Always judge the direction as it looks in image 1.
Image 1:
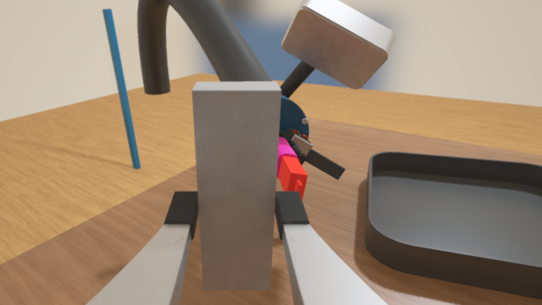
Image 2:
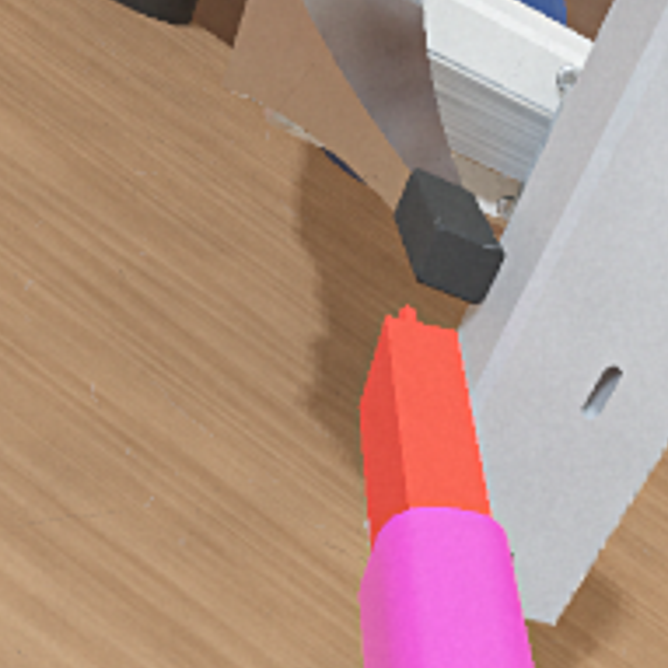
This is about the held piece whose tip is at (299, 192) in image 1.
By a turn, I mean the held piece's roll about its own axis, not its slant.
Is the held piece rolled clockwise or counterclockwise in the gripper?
Counterclockwise
